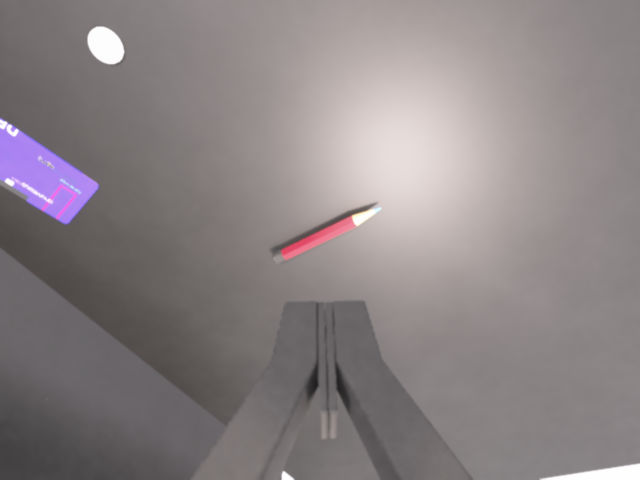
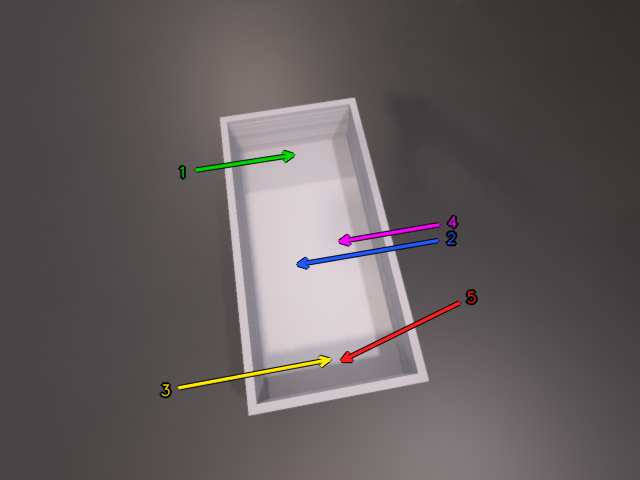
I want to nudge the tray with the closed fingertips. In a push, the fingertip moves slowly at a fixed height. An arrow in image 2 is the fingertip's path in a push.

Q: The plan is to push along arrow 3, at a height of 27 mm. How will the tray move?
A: It slides, and turns counterclockwise by about 25° (seen from above).
